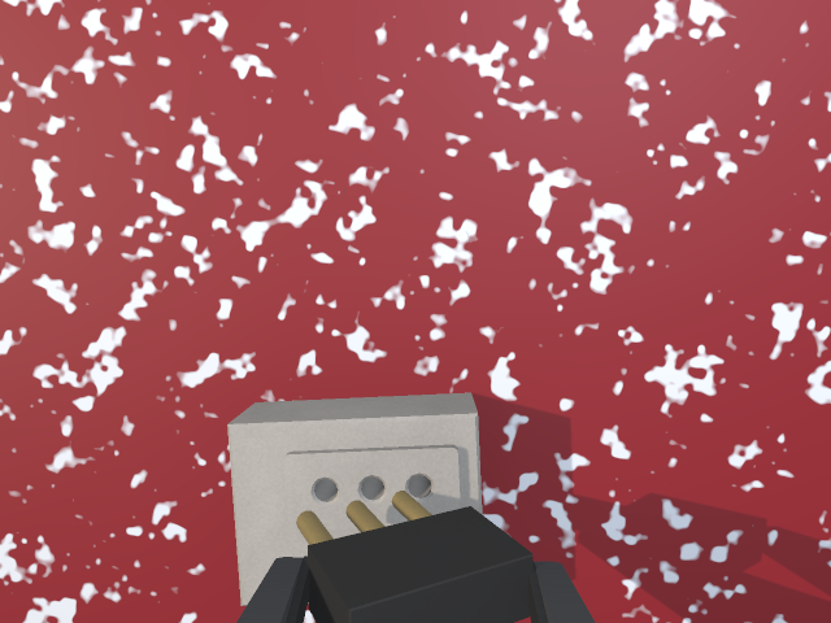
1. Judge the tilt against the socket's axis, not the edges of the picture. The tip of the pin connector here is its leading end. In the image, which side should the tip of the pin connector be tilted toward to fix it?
Right

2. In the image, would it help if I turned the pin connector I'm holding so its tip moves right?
Yes

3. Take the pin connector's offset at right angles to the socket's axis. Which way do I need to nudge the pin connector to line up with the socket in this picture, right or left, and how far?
Right, 2.8 mm

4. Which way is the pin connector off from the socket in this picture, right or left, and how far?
Left, 2.8 mm

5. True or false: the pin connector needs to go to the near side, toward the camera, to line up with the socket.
True

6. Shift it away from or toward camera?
Toward

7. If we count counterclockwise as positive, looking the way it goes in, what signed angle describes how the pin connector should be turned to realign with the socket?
3°
